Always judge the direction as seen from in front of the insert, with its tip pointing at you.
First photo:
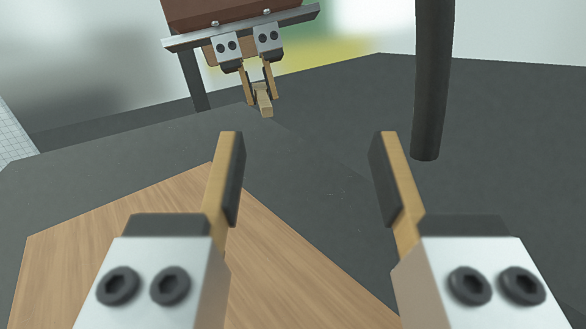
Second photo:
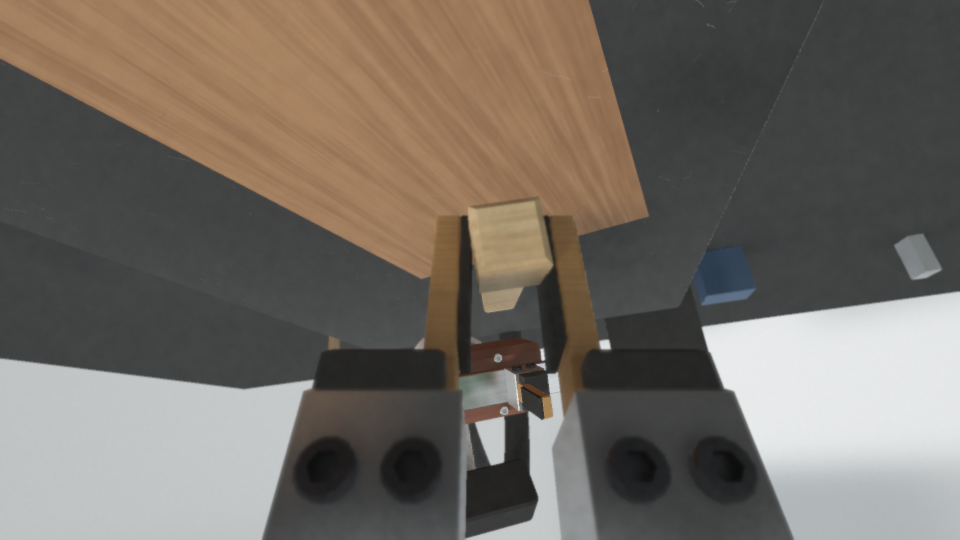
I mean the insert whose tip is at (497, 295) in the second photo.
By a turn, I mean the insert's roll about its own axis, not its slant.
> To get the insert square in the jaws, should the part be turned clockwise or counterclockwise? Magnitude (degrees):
9° counterclockwise
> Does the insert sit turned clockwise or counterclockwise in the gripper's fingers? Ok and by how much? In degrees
9° clockwise
